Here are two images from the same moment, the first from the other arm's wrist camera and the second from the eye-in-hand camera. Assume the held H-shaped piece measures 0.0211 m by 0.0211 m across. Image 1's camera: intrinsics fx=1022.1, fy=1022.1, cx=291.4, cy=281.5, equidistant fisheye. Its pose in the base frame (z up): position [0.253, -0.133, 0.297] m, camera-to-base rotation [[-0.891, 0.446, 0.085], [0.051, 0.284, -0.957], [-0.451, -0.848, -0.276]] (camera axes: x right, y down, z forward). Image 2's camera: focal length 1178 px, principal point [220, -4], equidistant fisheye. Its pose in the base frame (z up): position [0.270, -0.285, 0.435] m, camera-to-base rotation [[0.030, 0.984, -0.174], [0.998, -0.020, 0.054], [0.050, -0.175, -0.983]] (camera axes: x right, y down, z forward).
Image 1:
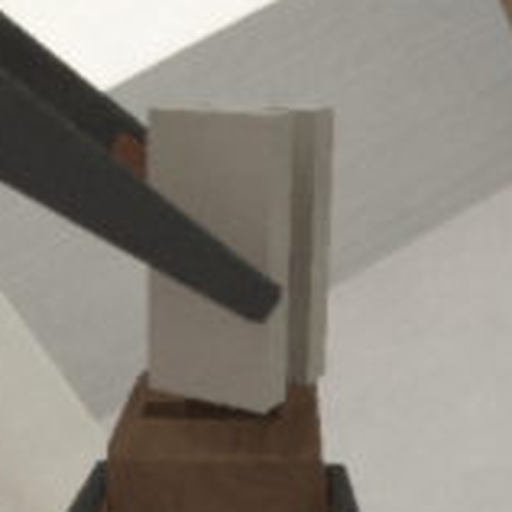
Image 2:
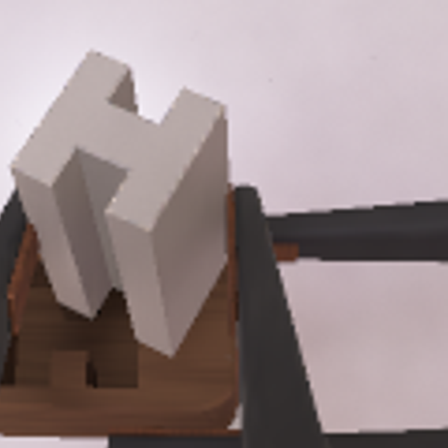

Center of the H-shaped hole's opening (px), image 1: [213, 396]
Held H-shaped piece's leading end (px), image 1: [238, 382]
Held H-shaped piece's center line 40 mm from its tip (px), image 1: [242, 136]
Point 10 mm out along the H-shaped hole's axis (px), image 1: [212, 342]
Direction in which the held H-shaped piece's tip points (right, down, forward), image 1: [-0.03, 0.97, 0.23]
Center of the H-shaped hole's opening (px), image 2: [71, 322]
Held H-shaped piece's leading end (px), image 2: [146, 277]
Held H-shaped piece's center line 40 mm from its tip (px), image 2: [121, 152]
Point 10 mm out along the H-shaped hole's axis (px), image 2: [61, 299]
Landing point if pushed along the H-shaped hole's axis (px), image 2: [150, 294]
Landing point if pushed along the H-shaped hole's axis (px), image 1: [238, 423]

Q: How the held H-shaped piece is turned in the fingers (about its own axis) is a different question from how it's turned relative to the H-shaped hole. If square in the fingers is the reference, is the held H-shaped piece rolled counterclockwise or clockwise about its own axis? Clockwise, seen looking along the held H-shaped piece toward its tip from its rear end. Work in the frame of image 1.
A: Clockwise

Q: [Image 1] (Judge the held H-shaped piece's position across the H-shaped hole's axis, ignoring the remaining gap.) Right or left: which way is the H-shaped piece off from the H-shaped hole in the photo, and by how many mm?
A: Right, 4.3 mm

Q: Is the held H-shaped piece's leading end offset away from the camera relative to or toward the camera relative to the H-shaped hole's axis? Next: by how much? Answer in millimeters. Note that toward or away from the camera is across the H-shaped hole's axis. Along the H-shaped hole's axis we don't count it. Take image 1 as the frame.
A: Toward, 13.4 mm

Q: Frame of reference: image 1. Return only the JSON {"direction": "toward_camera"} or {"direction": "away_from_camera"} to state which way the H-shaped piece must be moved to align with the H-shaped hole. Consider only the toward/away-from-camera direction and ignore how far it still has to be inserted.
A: {"direction": "away_from_camera"}

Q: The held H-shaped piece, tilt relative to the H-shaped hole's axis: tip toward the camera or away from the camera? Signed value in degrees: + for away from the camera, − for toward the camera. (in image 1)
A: 1

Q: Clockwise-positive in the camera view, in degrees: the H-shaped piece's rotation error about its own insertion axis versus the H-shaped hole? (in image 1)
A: 27°

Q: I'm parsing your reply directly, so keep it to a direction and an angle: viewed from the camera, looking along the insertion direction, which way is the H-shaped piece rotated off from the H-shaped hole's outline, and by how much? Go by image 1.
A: clockwise 27°
